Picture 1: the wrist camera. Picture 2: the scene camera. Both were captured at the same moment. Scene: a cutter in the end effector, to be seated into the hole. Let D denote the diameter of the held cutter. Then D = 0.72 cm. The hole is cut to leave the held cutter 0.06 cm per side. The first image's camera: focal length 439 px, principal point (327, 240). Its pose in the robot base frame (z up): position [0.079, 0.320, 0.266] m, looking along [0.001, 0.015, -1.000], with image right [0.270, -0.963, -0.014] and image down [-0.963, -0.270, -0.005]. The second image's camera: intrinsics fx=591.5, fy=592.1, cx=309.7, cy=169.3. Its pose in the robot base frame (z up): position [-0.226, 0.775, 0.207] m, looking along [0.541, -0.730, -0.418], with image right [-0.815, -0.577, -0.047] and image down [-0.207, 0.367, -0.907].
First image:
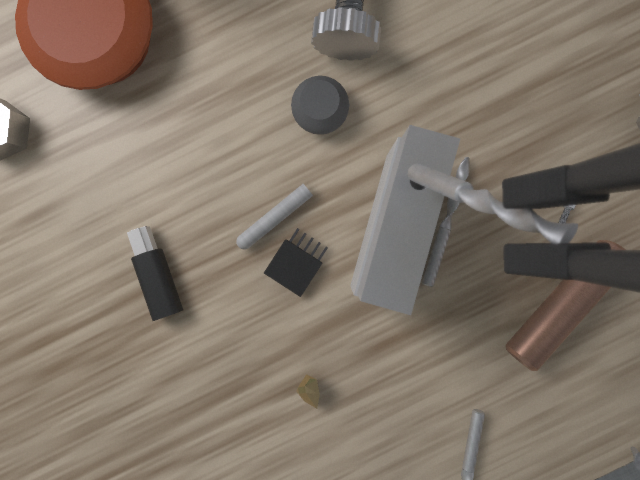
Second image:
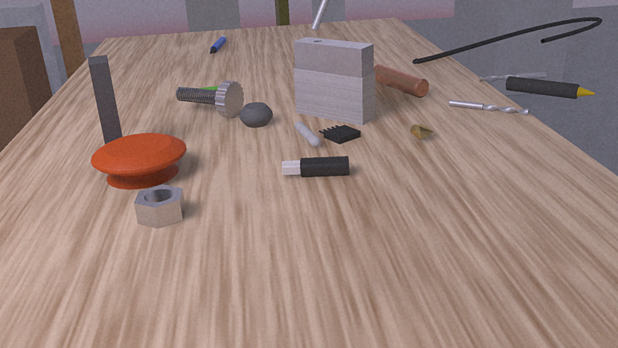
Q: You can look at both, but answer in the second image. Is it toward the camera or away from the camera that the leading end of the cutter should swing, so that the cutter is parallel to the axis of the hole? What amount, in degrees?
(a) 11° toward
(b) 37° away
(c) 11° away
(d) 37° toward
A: c

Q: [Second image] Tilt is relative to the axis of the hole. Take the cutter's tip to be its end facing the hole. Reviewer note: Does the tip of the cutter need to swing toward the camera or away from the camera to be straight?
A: The tip needs to swing 11° away from the camera.

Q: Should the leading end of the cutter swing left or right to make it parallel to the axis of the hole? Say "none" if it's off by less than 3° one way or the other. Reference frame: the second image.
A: right

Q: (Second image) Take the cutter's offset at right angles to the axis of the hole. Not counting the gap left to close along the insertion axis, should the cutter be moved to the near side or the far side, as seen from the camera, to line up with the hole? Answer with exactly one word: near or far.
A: far
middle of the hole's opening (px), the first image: (419, 180)
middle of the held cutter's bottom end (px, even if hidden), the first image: (414, 172)
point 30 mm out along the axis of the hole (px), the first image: (435, 168)
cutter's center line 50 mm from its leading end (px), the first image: (492, 204)
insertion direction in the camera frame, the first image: [0.01, 0.00, 1.00]
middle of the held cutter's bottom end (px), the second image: (314, 29)
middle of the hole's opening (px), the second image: (317, 41)
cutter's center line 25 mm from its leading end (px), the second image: (323, 5)
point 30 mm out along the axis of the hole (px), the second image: (316, 10)
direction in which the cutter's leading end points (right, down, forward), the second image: [-0.38, 0.90, 0.23]
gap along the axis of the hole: 12.3 mm
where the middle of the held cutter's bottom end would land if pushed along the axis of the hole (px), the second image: (314, 42)
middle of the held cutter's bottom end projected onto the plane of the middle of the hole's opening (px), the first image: (409, 176)
